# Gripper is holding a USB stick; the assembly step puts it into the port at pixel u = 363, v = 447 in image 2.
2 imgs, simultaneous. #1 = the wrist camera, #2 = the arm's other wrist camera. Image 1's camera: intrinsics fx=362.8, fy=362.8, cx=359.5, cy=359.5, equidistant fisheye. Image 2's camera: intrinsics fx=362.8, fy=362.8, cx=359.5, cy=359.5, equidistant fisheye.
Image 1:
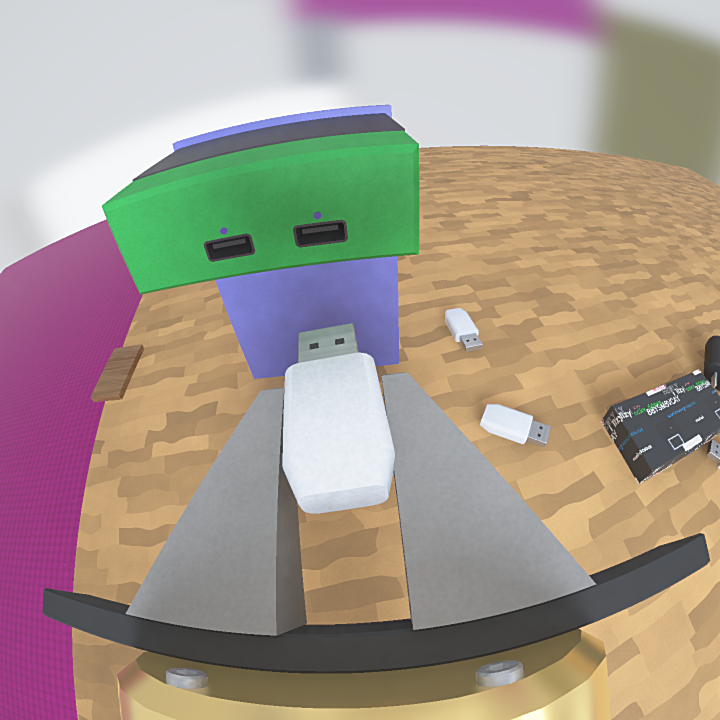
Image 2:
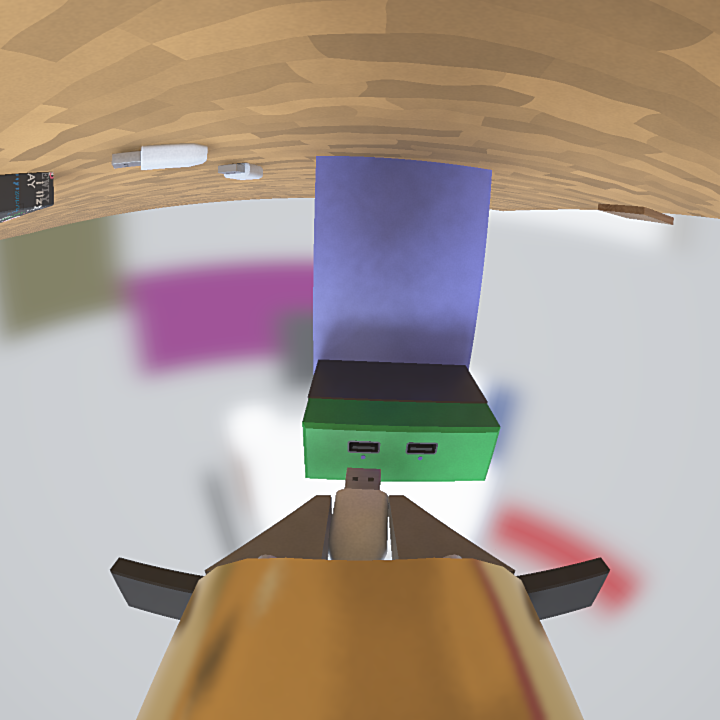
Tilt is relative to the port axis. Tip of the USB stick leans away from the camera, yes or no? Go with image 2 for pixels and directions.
No
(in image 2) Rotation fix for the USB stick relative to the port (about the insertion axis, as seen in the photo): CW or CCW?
CW
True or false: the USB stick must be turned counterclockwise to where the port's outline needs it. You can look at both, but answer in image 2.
False
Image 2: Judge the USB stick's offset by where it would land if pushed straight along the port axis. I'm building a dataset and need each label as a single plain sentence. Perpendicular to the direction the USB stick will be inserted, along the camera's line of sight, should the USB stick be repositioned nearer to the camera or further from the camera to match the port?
It should be repositioned further from the camera.
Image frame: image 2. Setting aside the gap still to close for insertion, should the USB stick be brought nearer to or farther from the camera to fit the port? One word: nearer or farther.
farther
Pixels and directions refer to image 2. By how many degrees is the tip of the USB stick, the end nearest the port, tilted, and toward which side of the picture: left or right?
3° to the right
